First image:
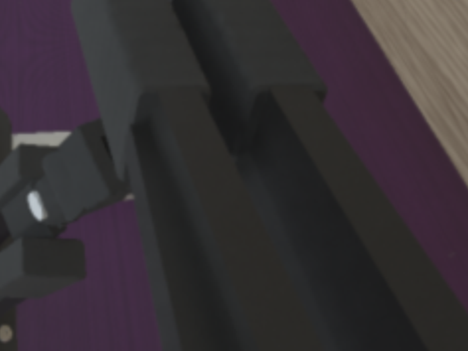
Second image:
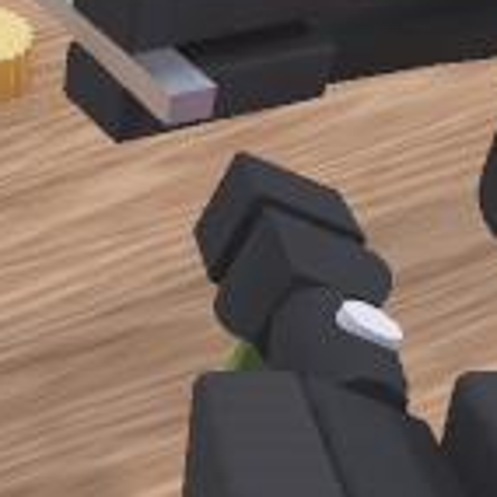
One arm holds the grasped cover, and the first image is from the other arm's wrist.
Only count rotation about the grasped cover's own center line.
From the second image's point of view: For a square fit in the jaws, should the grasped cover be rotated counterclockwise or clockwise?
counterclockwise
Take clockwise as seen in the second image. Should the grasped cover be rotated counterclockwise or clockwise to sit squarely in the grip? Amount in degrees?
counterclockwise, 23 degrees
